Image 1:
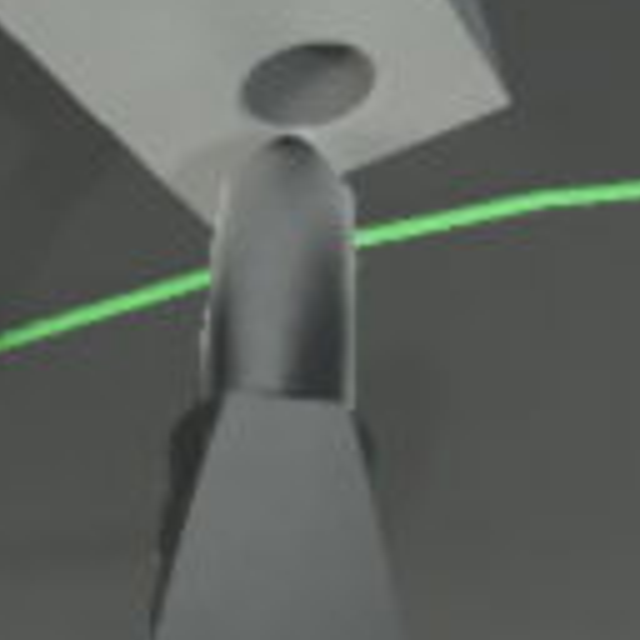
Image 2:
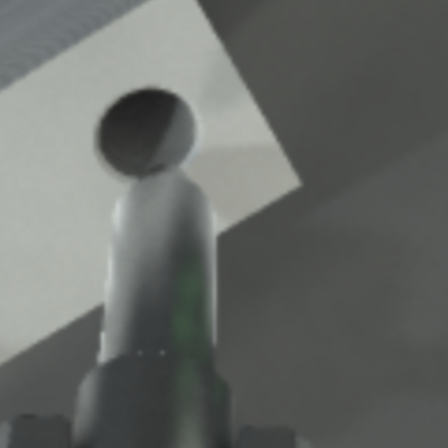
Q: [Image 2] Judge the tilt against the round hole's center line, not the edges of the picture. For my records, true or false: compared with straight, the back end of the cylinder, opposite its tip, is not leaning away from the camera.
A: False

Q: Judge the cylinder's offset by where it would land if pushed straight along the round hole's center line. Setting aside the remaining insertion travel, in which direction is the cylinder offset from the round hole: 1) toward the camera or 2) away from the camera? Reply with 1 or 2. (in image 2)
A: 2

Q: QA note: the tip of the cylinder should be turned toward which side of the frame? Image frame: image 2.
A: Left

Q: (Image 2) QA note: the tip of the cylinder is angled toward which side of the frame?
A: Right
